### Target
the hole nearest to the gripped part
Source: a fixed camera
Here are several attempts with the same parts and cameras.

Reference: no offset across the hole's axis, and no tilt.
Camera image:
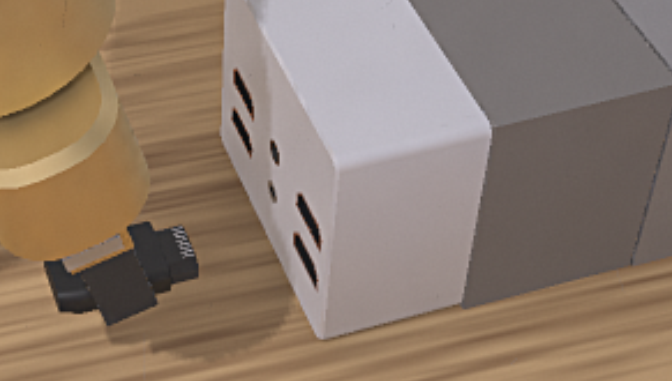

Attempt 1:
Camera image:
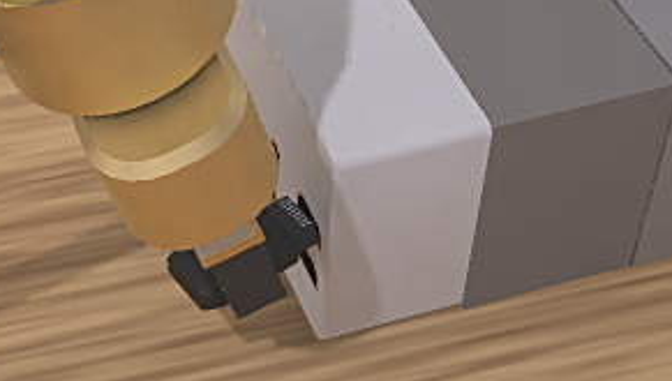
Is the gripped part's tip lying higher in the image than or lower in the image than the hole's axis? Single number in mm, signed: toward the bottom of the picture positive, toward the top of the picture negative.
-1

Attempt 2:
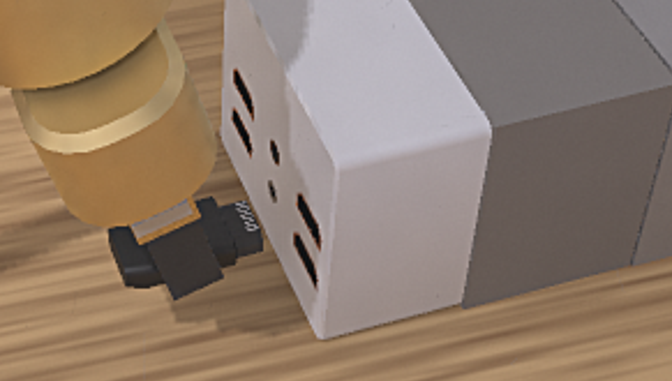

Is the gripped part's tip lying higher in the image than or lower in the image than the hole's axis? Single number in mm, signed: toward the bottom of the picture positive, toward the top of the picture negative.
-3

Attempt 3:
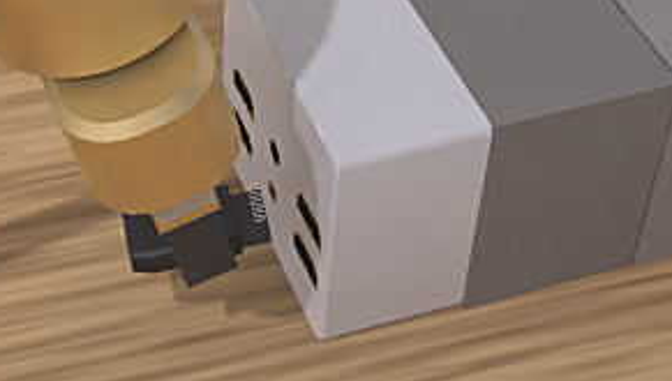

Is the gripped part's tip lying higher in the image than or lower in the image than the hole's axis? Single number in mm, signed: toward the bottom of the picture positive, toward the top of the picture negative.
-5

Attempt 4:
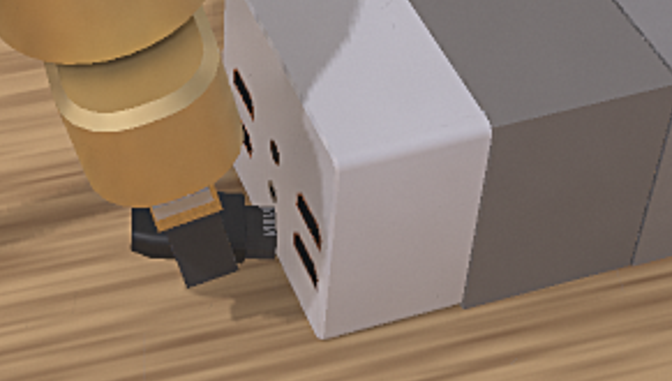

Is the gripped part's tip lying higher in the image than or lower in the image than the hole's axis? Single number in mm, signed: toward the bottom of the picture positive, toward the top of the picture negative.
+1

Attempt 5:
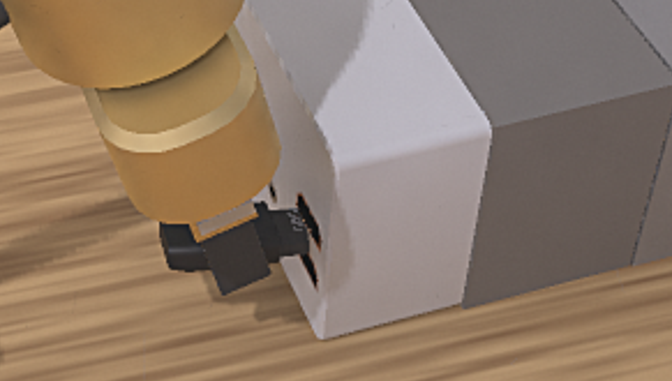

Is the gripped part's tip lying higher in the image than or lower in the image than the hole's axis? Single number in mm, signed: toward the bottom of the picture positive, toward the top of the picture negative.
+2

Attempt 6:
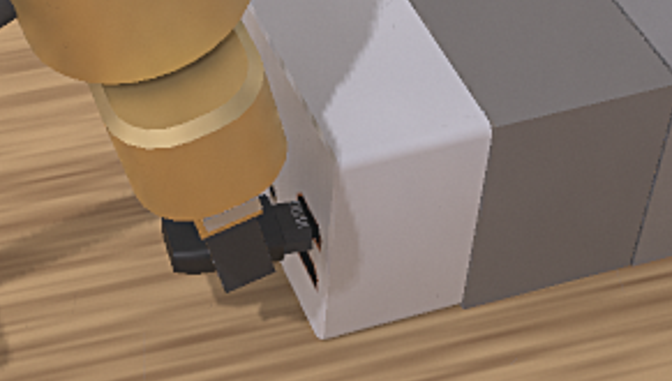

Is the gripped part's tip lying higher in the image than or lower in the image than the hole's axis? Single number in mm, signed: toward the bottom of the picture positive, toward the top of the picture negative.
+1

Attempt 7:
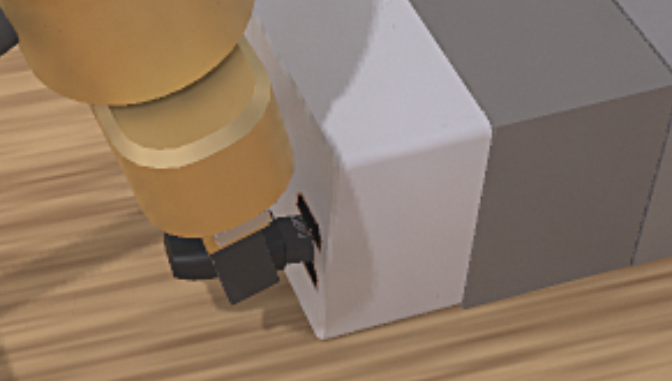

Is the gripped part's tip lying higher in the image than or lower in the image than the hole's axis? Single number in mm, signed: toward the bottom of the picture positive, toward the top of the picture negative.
+5
